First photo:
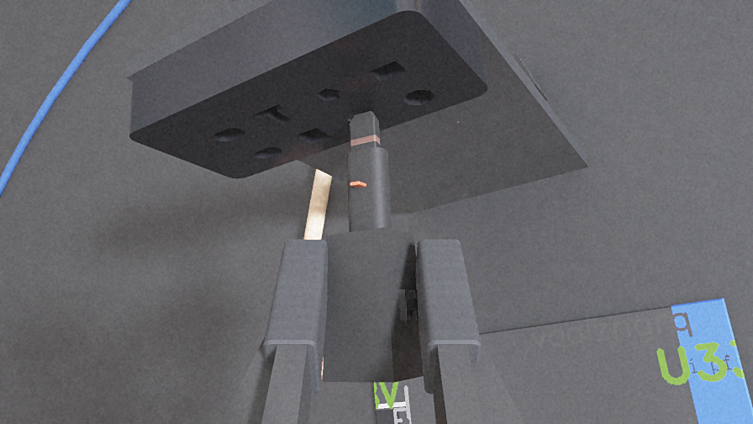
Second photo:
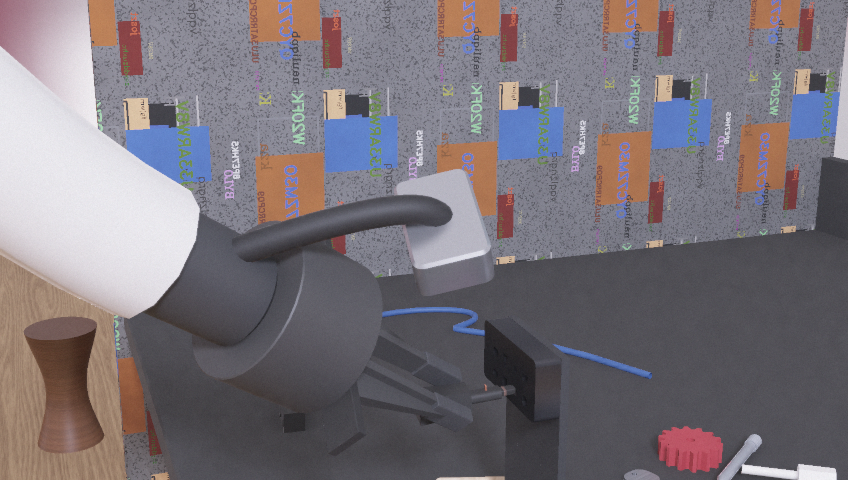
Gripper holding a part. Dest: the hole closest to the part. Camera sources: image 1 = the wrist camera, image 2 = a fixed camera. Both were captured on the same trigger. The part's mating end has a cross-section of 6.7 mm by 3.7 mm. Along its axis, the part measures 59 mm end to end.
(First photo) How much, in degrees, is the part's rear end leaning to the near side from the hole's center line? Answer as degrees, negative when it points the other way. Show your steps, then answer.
If it were straight, the part would be seen about 62° from end-on
It's seen about 70° from end-on
Its rear end leans 70 - 62 = 8° to the far side, so its tip points to the near side
Final answer: -8

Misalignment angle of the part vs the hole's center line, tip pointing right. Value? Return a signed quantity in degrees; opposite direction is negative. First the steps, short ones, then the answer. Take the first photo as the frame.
Tip at [365, 114]
50 mm back along its center line: [375, 333]
If it were straight, that would be at [383, 331]
The difference has a component of 8.1 px left
At about 4.7 px/mm, that's 8.1 / 4.7 = 1.7 mm
Its rear end leans asin(1.7 / 50) = 2° that way, so its tip points right
Final answer: +2

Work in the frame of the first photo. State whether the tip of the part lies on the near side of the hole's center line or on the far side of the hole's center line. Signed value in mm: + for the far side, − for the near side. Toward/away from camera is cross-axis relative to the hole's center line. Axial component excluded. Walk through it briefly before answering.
The first photo: tip at [365, 114], hole at [363, 118]
The second photo: tip at [514, 389], hole at [514, 391]
Let g be the gap along the axis, d the offset away from the first photo's camera, and s the offset to the right in the first photo
s ≈ 0.4 mm
In the first photo it looks -0.7 mm out along the axis: 0.89 g + 0.46 d = -0.7
In the second photo it looks -1.3 mm across the axis (down is positive): 0.57 d + 0.82 s = -1.3
Solving: g = 0.7 mm, d = -2.9 mm
Final answer: -2.9

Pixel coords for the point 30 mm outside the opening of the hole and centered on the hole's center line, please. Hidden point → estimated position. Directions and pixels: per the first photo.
[373, 239]

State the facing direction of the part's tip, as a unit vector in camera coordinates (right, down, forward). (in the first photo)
[-0.05, -0.98, 0.17]

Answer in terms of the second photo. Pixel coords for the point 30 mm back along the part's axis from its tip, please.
[465, 398]

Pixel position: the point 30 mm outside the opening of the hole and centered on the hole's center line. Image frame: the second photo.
[466, 397]

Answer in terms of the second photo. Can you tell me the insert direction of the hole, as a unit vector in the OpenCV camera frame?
[0.95, -0.08, 0.30]

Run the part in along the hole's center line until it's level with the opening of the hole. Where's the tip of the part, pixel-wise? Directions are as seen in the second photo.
[515, 389]

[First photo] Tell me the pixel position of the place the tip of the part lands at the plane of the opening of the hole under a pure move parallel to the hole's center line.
[364, 112]

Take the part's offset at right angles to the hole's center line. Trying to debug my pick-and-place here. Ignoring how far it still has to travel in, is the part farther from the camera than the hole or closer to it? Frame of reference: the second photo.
Closer

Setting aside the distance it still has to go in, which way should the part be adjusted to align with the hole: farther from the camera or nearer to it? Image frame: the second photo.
Farther
